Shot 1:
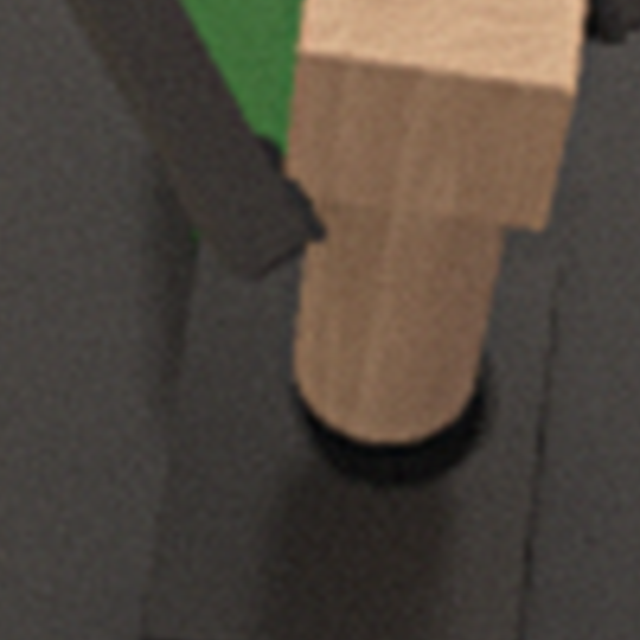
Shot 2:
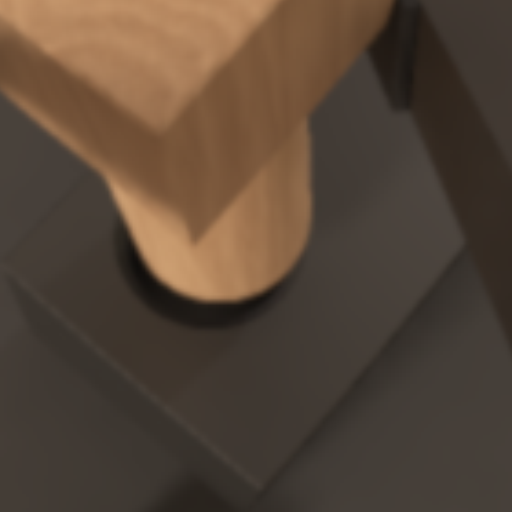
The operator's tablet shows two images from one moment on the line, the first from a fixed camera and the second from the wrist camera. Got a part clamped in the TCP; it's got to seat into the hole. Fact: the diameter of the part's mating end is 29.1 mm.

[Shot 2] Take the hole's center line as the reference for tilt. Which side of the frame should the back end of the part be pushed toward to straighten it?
Right

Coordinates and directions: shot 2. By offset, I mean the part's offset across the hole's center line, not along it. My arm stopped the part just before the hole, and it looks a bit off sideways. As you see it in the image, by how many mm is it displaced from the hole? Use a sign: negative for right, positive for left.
-1.7 mm
